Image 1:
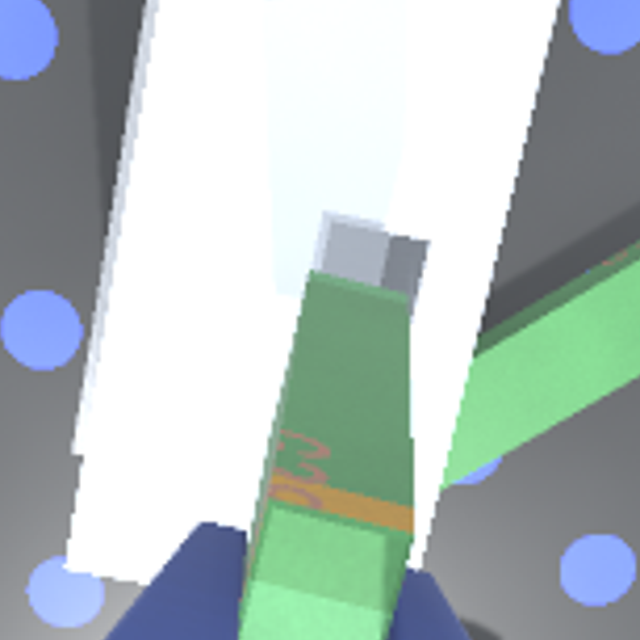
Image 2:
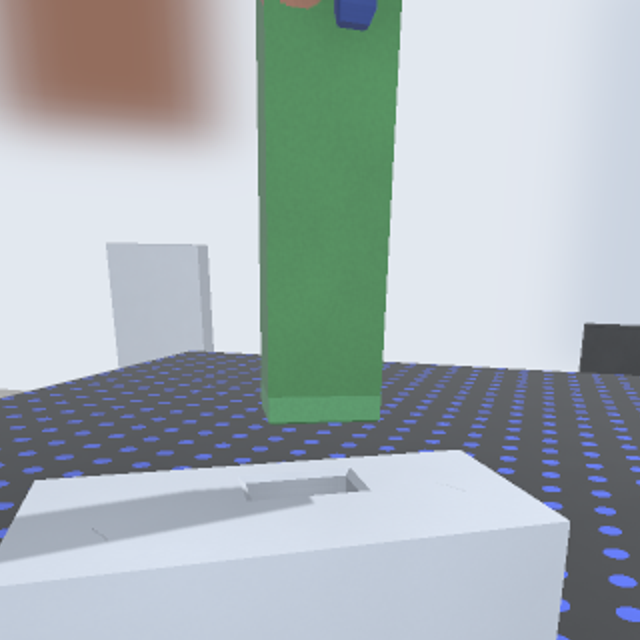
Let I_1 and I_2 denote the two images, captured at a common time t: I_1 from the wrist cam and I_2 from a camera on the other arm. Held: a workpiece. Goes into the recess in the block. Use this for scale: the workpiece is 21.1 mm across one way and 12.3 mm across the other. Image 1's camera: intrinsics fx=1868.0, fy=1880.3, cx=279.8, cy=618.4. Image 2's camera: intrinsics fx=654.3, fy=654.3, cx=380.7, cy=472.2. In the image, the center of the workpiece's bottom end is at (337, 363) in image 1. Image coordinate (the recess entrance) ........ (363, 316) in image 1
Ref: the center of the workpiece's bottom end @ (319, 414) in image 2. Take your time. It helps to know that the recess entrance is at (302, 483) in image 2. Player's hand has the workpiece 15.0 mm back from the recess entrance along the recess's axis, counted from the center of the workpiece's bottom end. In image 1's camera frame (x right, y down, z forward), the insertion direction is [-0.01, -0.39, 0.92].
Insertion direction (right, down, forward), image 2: [-0.02, 0.95, 0.31]
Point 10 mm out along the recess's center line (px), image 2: (301, 436)
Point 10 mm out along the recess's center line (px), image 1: (367, 335)
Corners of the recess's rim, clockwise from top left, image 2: (245, 477), (345, 469), (362, 488), (253, 498)
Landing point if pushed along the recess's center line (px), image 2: (320, 487)
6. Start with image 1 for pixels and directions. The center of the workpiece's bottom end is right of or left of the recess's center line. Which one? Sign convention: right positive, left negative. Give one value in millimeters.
-3.8
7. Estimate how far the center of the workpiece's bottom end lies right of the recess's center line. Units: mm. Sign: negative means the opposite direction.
-3.8
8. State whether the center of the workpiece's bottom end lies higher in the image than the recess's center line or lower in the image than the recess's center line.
Lower
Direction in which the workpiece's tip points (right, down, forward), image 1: [0.05, -0.39, 0.92]
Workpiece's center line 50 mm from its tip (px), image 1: (324, 498)
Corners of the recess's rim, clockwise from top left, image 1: (331, 223), (431, 243), (393, 405), (297, 386)
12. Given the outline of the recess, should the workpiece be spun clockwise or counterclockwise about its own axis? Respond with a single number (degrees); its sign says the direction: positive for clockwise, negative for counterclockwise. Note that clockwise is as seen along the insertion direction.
-2
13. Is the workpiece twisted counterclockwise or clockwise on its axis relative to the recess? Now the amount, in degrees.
Clockwise, 2°
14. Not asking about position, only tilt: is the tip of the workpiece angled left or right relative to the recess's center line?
Right
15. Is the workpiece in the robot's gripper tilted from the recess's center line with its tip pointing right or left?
Right
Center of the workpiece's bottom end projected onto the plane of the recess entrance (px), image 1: (333, 332)
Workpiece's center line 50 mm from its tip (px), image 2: (324, 128)
